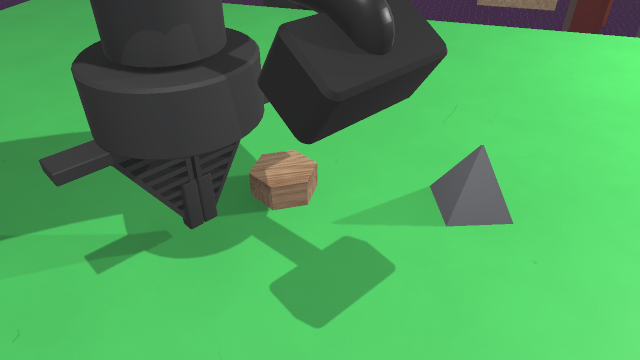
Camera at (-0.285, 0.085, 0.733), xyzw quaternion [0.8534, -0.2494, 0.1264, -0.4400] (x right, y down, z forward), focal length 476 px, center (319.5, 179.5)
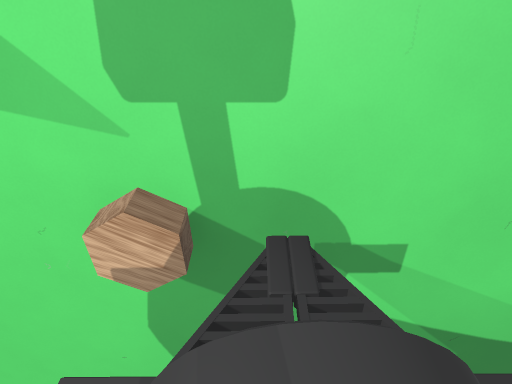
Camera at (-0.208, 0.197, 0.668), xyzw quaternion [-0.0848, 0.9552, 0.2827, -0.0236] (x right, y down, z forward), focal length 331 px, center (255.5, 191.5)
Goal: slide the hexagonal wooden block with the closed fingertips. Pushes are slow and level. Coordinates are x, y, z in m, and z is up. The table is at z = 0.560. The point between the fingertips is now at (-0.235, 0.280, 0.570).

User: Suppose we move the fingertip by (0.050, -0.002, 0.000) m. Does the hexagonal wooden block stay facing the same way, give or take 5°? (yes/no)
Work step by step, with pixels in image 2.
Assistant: The push goes from (287, 242) to (157, 220).
In image 2, it goes mostly left.
The center of mass is at (142, 241). Projected to the push's height, it's at (141, 245).
The push's line passes above the center of mass.
Pushing left, above the center of mass, turns it counterclockwise.
Answer: no

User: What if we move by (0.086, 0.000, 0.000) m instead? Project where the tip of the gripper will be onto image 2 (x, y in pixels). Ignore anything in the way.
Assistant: (57, 211)
